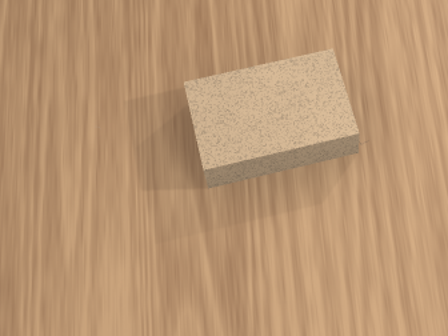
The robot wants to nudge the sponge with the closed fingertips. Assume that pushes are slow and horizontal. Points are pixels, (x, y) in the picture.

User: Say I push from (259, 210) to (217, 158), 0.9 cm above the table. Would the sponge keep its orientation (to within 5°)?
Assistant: No

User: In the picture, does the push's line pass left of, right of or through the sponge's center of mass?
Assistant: Left of it

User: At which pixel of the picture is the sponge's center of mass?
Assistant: (271, 117)

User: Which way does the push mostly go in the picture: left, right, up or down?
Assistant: up
